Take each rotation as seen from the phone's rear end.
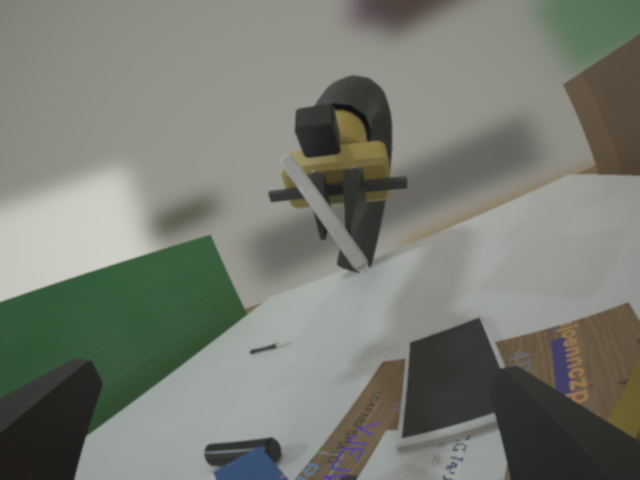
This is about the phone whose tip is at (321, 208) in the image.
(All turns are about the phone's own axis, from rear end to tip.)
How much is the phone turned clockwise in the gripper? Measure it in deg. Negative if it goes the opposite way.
+31
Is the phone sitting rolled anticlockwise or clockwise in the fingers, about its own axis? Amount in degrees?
Clockwise, 31°
